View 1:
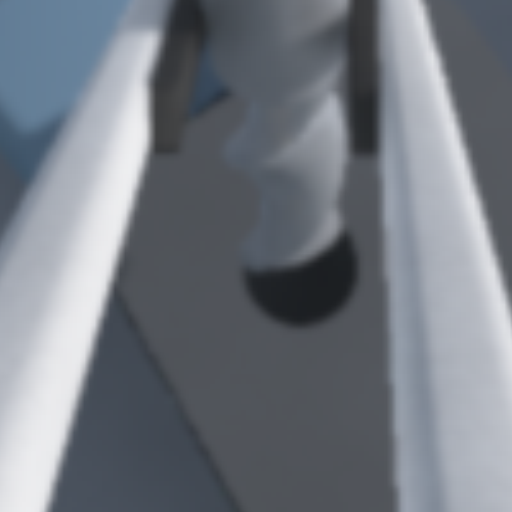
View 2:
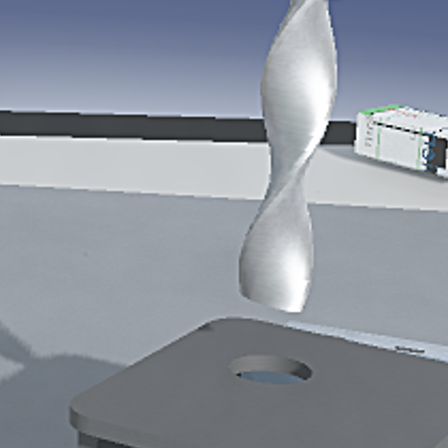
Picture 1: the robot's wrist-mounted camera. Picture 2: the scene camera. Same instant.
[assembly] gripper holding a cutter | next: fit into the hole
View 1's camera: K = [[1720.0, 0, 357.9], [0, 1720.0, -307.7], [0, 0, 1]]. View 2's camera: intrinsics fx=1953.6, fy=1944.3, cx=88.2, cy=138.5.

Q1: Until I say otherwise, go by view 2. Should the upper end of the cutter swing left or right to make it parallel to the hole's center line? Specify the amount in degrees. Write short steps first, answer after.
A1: Lower end at (271, 301)
30 mm back along its center line: (297, 93)
If it were straight, that would be at (287, 93)
The difference has a component of 10.2 px right
At about 7.34 px/mm, that's 10.2 / 7.34 = 1.4 mm
Its upper end leans asin(1.4 / 30) = 3° that way, so its lower end points left
=> left, 3 degrees
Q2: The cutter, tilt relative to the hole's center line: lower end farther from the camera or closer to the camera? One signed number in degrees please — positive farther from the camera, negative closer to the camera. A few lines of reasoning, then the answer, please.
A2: Lower end at (271, 301)
30 mm back along its center line: (297, 93)
If it were straight, that would be at (287, 93)
The difference has a component of 1.2 px farther from the camera
At about 1.45 px/mm, that's 1.2 / 1.45 = 0.8 mm
Its upper end leans asin(0.8 / 30) = 2° that way, so its lower end points closer to the camera
=> -2
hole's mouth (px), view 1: (300, 266)
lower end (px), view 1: (289, 239)
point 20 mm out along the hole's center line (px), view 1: (297, 208)
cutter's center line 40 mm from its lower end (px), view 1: (279, 68)
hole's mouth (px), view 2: (270, 369)
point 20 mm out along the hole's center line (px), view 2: (280, 233)
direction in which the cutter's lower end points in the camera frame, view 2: [-0.10, 0.97, 0.21]
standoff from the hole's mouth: 9.7 mm
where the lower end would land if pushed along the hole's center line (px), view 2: (266, 367)
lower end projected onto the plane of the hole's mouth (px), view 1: (291, 266)
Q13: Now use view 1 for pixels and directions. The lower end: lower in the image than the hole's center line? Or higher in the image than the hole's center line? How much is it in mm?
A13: lower, 0.1 mm
